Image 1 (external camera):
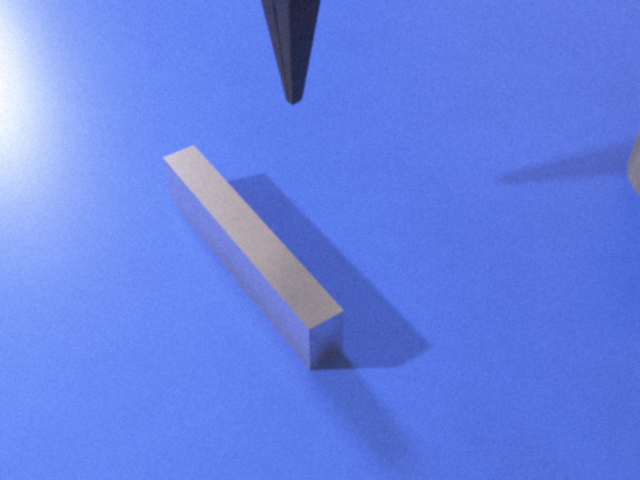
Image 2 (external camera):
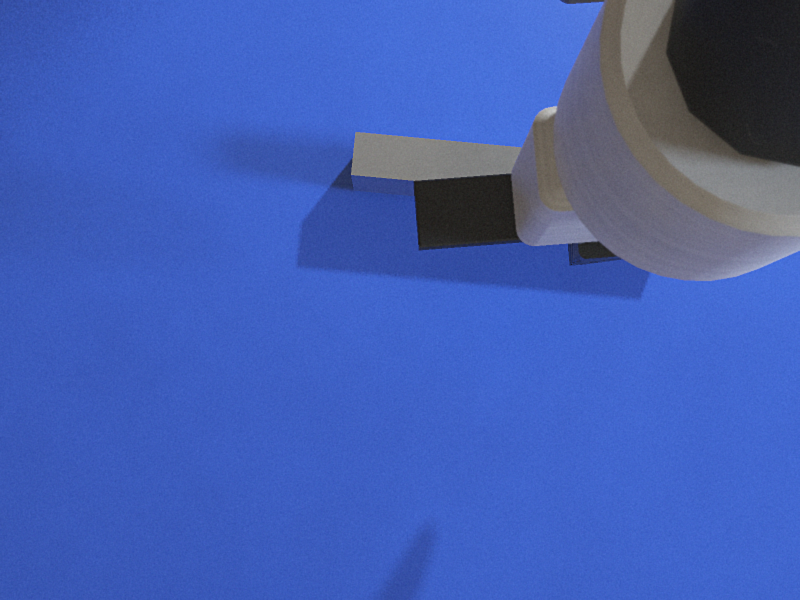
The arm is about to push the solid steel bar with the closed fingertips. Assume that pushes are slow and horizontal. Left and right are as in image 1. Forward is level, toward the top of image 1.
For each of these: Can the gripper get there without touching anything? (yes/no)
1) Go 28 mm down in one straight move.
yes
